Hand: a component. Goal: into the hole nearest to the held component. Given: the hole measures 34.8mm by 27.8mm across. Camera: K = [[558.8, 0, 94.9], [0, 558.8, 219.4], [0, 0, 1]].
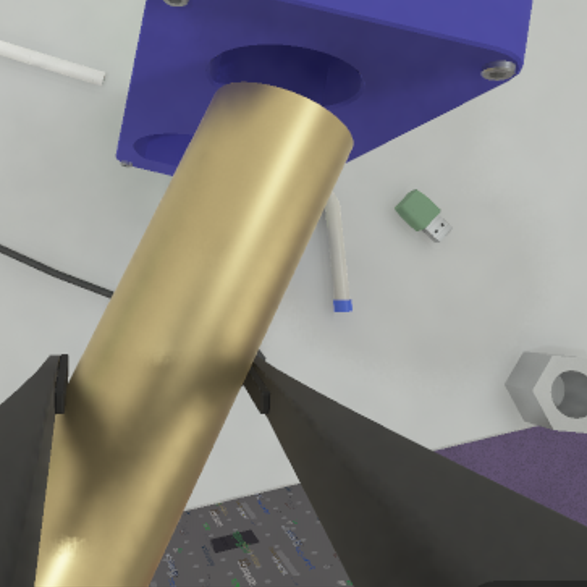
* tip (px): (280, 123)
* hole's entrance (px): (281, 82)
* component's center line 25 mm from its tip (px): (232, 220)
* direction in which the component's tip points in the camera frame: [0.46, -0.88, 0.12]
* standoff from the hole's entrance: 12.1 mm
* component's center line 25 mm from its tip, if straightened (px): (258, 230)
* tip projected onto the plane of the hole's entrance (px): (290, 73)

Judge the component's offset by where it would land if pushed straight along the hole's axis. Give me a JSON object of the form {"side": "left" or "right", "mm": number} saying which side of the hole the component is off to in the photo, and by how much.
{"side": "right", "mm": 1.5}

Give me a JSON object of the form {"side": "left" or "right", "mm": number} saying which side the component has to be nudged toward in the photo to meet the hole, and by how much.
{"side": "left", "mm": 1.5}

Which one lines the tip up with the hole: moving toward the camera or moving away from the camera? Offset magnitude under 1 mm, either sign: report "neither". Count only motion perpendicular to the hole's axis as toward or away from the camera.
away

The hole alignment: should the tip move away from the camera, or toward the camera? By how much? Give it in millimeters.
away, 5.1 mm

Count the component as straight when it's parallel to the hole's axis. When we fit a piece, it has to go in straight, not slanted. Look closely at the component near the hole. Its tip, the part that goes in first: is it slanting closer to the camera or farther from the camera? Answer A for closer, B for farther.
B

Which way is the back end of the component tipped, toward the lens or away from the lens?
Toward the lens

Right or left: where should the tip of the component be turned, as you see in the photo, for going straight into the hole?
left

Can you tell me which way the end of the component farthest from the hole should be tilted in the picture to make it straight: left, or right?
Right
